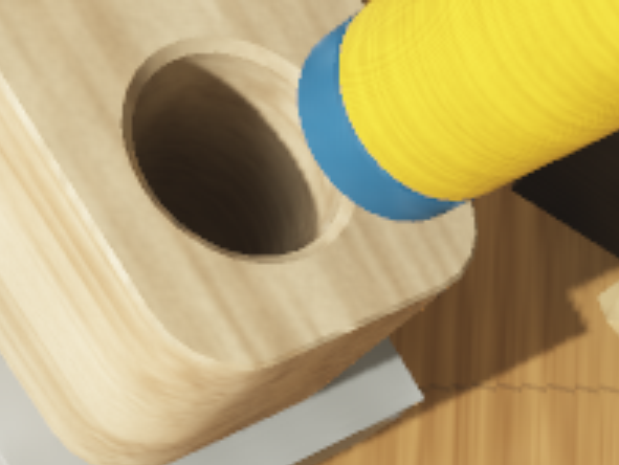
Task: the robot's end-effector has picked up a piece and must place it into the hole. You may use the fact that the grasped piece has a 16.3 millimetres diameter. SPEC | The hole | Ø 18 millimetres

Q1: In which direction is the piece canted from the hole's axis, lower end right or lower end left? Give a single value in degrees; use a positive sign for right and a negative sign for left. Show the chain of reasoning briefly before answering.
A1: Lower end at (385, 127)
20 mm back along its center line: (503, 56)
If it were straight, that would be at (479, 23)
The difference has a component of 27.1 px right
At about 13.14 px/mm, that's 27.1 / 13.14 = 2.1 mm
Its back end leans asin(2.1 / 20) = 6° that way, so its lower end points left
=> -6
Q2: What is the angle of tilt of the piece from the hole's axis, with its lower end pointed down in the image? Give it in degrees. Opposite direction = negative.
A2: -5
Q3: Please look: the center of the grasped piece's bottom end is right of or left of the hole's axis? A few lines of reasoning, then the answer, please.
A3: Lower end at (385, 127), hole at (245, 150)
Gap along the axis ≈ 10.5 mm
Pushed straight in, it lands at (344, 172)
Its miss has a component of 102.9 px right
Scale that way ≈ 11.8 px/mm
Offset = 102.9 / 11.8 = 8.7 mm
=> right
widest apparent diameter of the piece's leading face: 186 px
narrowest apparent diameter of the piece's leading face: 140 px
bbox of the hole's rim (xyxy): [134, 48, 346, 252]
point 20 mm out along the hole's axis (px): (318, 52)
